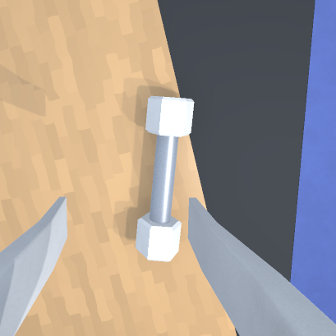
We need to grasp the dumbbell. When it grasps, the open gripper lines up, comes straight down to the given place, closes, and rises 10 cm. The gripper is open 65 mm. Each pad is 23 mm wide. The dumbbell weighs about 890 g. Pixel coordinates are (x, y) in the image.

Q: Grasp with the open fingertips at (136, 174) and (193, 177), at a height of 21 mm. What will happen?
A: It's held firmly, and lifts cleanly.
